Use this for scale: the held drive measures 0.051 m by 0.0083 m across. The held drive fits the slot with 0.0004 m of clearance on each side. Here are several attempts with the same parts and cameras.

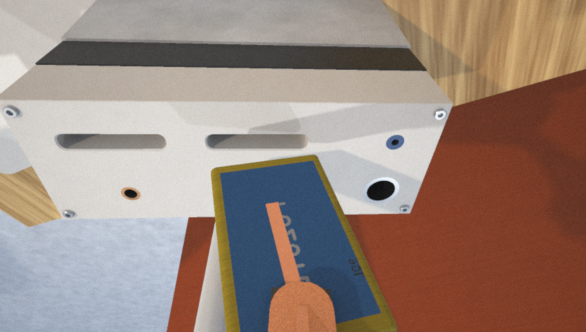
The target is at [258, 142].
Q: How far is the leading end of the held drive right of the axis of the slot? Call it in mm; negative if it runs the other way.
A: 4
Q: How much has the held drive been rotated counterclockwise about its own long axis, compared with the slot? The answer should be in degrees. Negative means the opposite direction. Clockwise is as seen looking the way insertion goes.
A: 1
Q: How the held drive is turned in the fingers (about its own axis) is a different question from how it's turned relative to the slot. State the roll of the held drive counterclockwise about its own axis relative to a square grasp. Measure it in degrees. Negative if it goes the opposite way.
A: 1
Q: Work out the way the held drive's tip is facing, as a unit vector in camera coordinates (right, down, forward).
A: [-0.24, -0.64, 0.73]

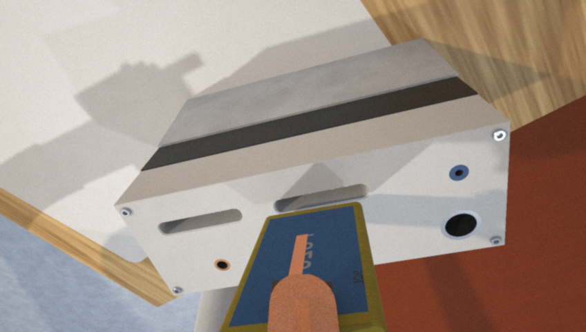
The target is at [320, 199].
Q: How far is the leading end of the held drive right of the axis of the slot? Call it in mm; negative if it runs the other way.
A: -4
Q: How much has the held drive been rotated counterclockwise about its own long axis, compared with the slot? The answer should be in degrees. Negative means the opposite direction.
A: -1
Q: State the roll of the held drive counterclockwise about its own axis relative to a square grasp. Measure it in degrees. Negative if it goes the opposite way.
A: 19
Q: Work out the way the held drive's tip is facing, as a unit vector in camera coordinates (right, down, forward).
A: [0.11, -0.30, 0.95]

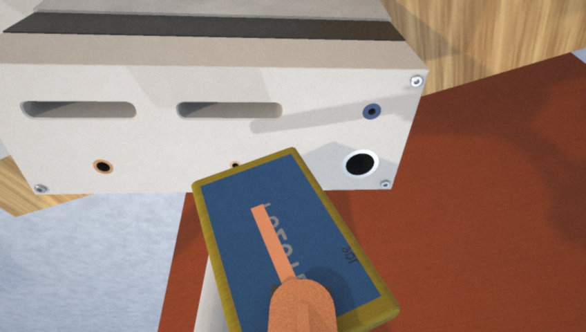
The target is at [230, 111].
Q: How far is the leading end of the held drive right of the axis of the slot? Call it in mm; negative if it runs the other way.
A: 10
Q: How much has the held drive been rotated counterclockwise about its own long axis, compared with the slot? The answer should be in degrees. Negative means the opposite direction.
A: 10
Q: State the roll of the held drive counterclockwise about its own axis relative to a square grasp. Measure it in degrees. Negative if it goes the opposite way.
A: 10
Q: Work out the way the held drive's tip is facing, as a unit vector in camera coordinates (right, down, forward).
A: [-0.38, -0.61, 0.69]

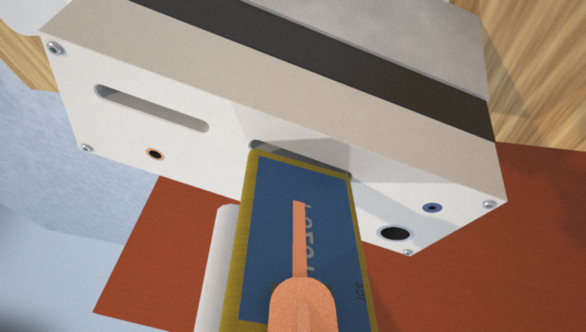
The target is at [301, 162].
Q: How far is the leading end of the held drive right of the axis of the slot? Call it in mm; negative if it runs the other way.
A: 0
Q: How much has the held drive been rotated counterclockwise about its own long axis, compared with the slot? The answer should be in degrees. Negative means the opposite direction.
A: -1
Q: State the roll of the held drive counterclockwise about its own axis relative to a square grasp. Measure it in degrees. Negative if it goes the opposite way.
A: -18
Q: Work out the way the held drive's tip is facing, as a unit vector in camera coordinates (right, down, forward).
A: [0.00, -0.64, 0.77]

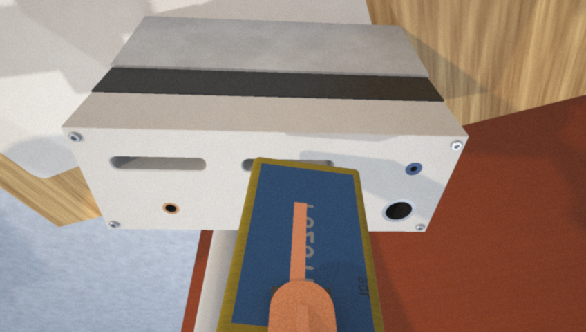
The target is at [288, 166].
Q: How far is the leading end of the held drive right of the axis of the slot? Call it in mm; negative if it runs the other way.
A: 9
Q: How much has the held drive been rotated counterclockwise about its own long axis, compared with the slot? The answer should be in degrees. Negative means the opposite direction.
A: -5
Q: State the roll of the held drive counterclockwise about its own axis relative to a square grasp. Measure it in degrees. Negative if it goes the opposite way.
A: -5
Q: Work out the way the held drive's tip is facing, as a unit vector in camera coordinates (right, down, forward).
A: [0.05, -0.63, 0.77]
